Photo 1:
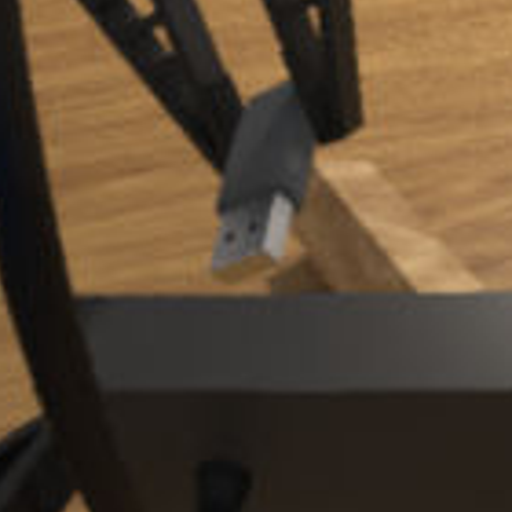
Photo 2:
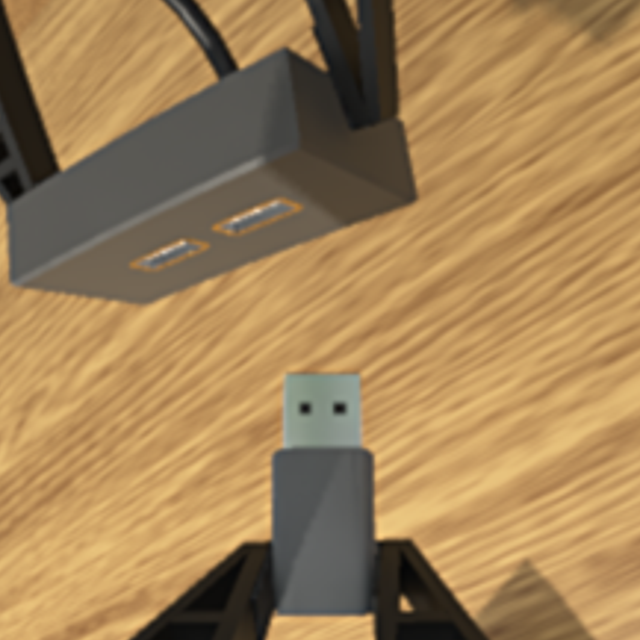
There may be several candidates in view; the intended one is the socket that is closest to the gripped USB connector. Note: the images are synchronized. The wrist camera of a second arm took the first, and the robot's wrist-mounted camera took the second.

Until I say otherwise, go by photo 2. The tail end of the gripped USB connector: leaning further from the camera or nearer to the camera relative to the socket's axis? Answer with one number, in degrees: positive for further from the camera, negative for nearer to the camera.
-6
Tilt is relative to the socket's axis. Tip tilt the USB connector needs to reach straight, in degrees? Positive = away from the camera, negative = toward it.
-6°
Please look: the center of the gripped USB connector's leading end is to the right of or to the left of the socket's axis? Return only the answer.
right
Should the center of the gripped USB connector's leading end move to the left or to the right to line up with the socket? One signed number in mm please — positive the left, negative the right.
6.6
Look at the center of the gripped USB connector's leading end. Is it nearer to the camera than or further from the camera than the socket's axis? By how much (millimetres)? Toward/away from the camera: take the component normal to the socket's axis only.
2.1 mm further
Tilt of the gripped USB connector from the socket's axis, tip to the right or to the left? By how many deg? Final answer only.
9 degrees right
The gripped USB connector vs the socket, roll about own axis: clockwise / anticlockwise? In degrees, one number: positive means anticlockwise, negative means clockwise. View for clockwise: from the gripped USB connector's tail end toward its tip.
-32
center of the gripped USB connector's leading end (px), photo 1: (243, 269)
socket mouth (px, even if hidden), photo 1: (240, 378)
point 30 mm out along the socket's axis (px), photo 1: (268, 230)
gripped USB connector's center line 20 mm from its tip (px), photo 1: (266, 173)
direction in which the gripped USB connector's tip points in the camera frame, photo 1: [-0.05, 0.79, -0.61]
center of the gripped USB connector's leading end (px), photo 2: (322, 376)
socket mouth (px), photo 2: (256, 217)
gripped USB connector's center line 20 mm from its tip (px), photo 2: (323, 503)
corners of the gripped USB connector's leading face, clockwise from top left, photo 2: (283, 373), (361, 372), (361, 380), (286, 380)
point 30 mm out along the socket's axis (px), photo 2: (283, 399)
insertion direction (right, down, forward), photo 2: [-0.18, -0.98, 0.08]
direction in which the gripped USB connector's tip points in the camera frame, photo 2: [-0.03, -0.98, 0.21]
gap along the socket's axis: 27.2 mm
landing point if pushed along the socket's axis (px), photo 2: (297, 215)
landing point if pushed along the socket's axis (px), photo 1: (216, 404)
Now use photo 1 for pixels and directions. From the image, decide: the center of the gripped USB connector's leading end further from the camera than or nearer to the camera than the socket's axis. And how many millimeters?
6.4 mm further
